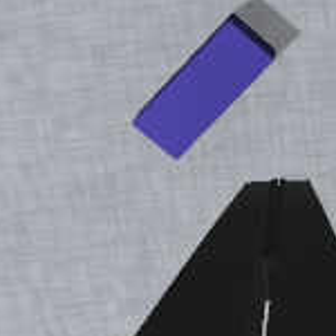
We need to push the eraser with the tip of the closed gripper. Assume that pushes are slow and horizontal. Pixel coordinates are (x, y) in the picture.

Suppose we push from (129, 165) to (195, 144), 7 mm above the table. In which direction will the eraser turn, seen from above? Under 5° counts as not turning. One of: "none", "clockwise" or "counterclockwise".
counterclockwise
